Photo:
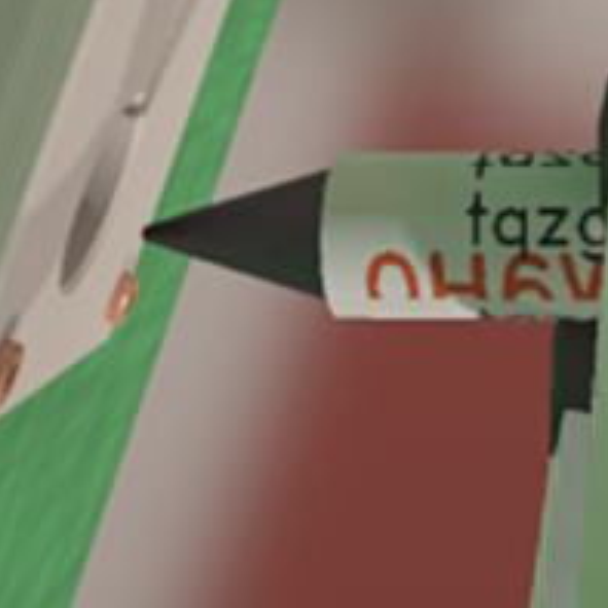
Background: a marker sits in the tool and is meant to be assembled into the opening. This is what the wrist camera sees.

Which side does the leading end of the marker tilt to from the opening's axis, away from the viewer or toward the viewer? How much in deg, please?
12° away
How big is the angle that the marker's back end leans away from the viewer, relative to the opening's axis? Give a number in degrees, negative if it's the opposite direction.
-12
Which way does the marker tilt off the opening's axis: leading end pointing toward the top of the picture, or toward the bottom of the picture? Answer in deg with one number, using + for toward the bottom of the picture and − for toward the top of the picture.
18
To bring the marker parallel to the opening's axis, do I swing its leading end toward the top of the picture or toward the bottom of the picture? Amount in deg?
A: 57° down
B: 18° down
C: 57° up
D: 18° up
D
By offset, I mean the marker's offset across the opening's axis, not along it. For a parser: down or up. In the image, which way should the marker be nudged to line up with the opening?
up
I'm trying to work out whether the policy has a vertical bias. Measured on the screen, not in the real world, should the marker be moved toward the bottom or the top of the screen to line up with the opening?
Top
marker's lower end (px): [143, 233]
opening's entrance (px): [104, 193]
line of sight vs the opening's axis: 80°
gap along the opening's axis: 4 mm
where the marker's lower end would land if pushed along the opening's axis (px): [97, 217]
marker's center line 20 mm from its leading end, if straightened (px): [384, 318]
